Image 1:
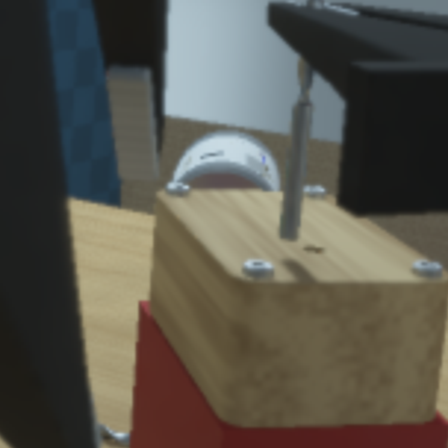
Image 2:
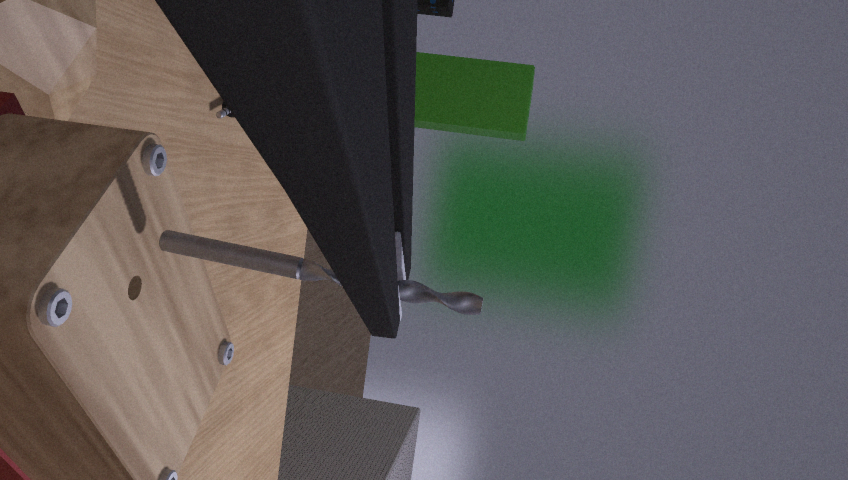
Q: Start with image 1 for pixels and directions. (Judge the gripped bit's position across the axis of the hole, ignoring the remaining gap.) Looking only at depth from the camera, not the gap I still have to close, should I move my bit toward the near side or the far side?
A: Toward the far side.

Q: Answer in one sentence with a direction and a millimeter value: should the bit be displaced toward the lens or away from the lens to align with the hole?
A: It should be displaced 8.3 mm away from the lens.

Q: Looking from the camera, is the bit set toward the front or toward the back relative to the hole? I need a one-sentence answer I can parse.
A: It is set toward the front.

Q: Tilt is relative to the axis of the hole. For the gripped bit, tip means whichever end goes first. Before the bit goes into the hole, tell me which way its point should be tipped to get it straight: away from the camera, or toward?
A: Away

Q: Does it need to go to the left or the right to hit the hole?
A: right
